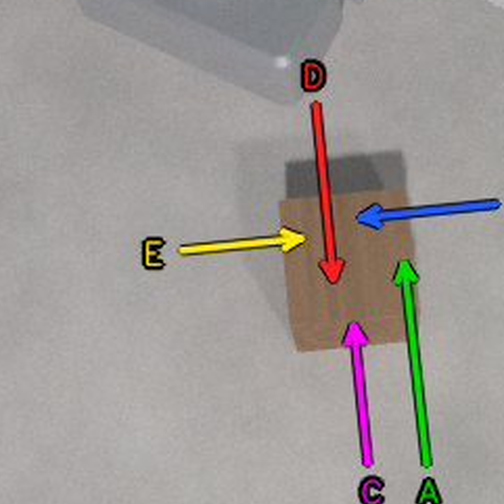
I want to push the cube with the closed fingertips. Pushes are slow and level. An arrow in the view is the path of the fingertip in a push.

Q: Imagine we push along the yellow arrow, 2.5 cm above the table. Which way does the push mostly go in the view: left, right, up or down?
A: right

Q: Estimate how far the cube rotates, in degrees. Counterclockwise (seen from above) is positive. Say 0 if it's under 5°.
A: -23
